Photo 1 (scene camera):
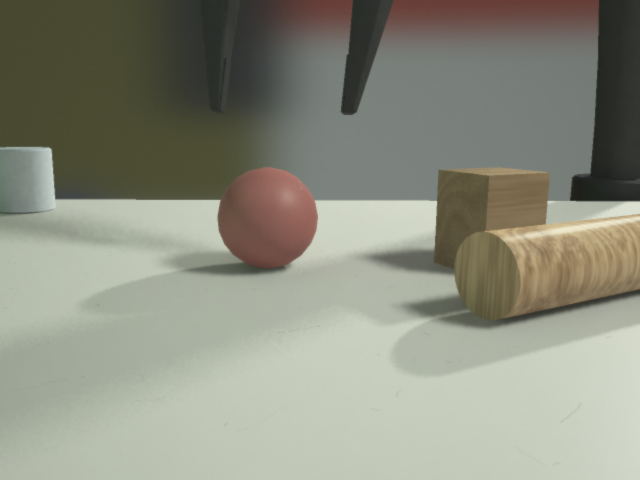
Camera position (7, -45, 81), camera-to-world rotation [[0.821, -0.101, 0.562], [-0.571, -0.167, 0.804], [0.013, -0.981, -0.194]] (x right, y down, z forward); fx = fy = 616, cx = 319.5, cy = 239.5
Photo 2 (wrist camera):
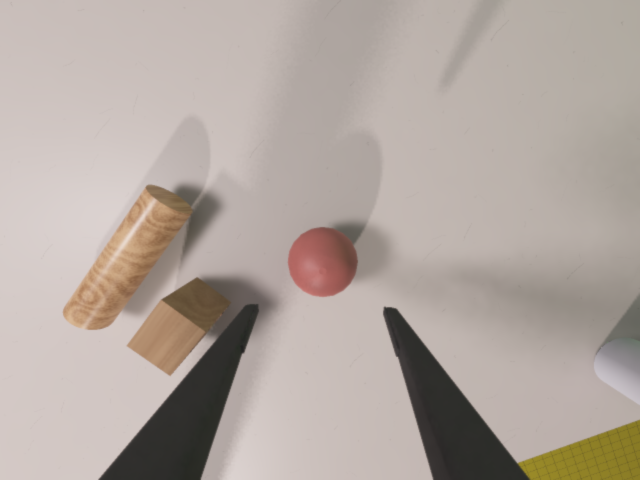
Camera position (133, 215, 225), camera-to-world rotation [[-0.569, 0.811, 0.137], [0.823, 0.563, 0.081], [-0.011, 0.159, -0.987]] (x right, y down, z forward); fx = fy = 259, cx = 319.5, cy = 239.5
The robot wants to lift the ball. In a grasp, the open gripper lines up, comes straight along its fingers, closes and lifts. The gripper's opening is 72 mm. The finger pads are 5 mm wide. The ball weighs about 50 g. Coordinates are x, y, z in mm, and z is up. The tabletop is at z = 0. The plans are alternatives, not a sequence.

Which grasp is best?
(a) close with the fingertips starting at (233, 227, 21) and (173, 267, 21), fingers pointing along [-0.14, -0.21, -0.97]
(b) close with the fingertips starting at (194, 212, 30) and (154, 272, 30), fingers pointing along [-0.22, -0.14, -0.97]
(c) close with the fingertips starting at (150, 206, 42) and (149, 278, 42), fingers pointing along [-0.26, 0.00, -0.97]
(b)

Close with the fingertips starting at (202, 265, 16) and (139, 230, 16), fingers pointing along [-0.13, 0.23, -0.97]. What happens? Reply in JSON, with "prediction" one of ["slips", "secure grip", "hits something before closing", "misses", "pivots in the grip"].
{"prediction": "secure grip"}

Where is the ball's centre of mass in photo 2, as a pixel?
(322, 261)
